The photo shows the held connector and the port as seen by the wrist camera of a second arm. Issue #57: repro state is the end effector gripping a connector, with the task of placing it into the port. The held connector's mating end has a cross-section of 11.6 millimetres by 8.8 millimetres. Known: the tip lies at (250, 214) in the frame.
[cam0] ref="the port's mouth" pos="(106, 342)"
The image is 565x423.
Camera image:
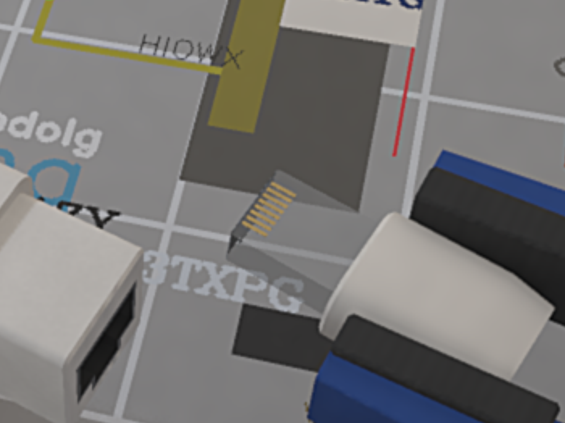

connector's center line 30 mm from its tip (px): (463, 331)
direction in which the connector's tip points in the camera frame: [-0.80, -0.51, 0.32]
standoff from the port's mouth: 0.004 m
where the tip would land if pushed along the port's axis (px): (226, 203)

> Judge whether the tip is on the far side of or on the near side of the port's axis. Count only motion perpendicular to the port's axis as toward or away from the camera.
far side
